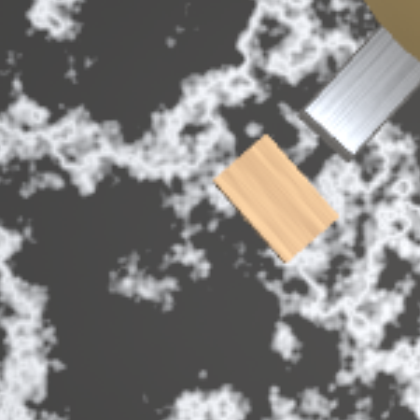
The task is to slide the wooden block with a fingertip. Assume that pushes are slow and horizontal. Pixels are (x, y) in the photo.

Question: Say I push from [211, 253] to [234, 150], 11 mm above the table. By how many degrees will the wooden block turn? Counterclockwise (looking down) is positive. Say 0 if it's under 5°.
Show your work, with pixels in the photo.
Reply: In the photo, it goes mostly up.
The center of mass is at [274, 200].
The push's line passes left of the center of mass.
Pushing up, left of the center of mass, turns it clockwise.
Answer: -40
